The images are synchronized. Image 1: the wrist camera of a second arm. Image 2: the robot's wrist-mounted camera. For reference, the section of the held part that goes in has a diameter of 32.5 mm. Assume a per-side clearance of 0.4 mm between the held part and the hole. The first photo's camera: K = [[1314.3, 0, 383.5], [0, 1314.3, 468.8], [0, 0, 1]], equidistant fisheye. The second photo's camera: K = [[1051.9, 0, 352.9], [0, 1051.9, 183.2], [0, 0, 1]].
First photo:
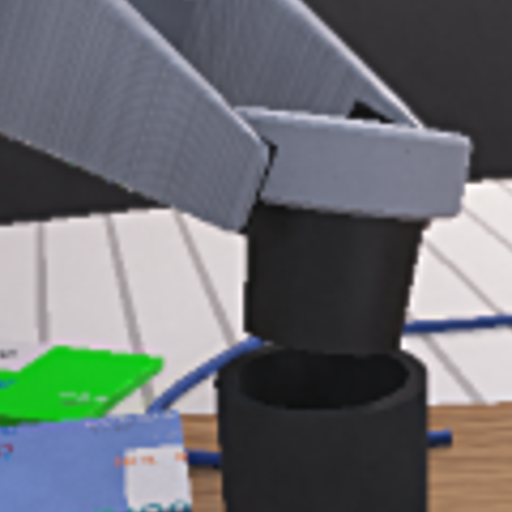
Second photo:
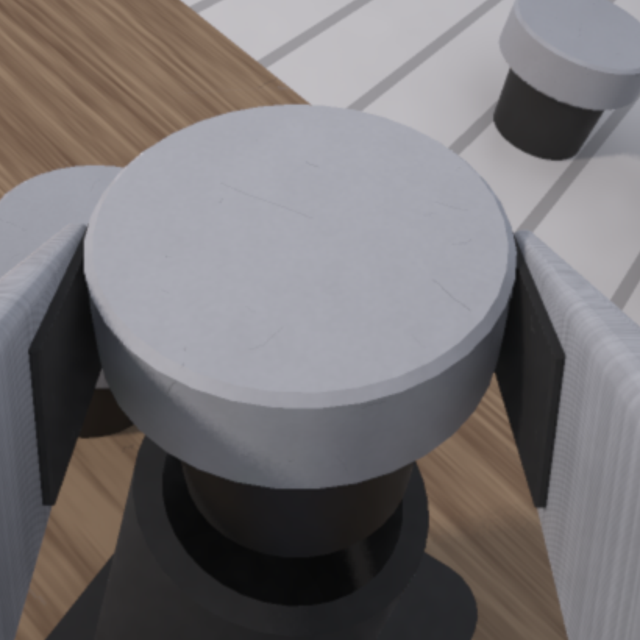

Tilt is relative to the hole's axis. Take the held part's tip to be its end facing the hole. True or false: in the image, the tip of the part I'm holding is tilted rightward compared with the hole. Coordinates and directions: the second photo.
True
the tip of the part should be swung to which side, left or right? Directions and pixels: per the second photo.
left
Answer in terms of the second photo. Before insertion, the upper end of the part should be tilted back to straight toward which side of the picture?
Right
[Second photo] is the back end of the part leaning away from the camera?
no
